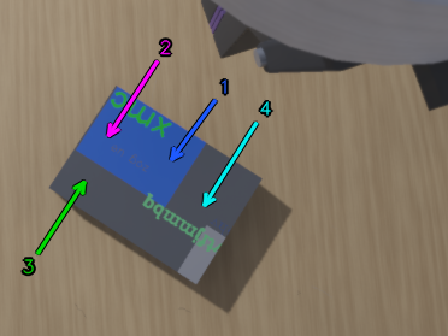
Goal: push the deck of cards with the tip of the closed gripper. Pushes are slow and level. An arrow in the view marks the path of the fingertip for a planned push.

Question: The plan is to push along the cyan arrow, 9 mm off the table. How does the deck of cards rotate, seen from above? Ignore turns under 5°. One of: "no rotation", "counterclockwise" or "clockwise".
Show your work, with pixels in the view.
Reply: The push goes from [256, 123] to [204, 204].
In the view, it goes mostly down.
The center of mass is at [154, 184].
The push's line passes right of the center of mass.
Pushing down, right of the center of mass, turns it clockwise.
Answer: clockwise
